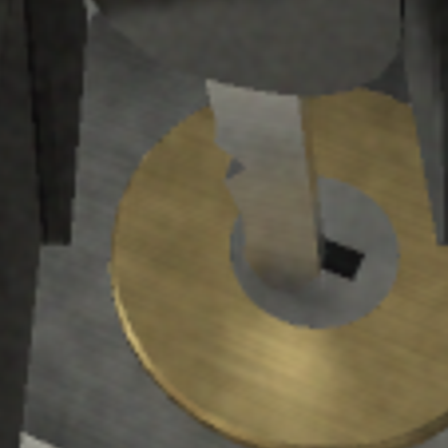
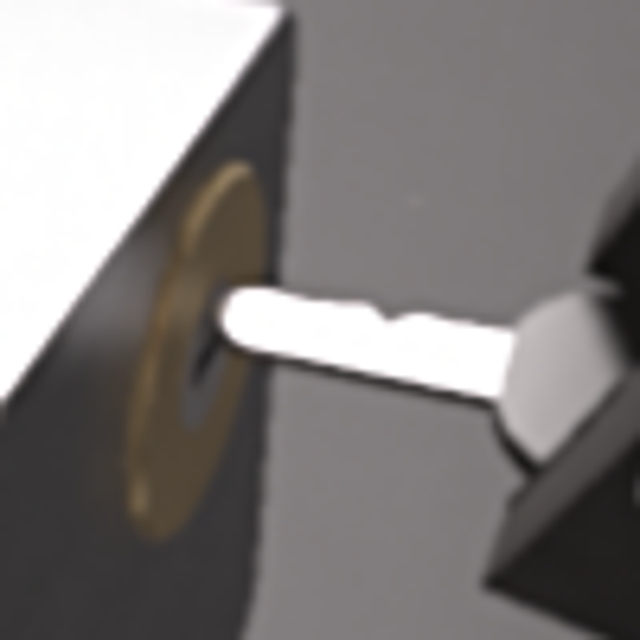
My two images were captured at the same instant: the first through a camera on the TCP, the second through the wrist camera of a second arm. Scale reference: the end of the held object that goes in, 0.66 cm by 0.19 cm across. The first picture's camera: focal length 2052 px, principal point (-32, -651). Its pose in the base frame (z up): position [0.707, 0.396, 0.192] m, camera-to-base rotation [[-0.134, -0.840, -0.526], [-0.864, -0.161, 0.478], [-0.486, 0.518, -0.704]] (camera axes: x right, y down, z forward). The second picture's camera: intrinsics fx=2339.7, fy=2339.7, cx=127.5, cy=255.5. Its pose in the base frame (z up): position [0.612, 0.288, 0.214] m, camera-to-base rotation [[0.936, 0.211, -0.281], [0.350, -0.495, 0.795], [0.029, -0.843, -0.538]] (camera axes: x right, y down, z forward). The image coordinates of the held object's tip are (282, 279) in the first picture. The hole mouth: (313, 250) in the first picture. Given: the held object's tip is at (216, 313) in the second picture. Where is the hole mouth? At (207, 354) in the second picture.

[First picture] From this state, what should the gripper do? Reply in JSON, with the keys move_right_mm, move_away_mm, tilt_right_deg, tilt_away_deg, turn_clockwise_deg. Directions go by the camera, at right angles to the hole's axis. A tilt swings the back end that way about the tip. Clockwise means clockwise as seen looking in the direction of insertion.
{"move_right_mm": 2.5, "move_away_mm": 2.4, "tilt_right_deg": 2, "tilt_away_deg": -1, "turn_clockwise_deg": 8}
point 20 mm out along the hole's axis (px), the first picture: (300, 75)
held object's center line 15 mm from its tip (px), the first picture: (264, 147)
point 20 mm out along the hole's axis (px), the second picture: (450, 411)
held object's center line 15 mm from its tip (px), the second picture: (400, 352)
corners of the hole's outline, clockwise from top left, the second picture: (222, 318), (221, 343), (192, 391), (193, 365)
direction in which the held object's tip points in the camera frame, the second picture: [-0.95, -0.19, 0.25]
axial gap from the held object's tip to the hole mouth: 0.2 mm
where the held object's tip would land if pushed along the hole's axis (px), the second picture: (214, 313)
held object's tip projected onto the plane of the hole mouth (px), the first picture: (282, 280)
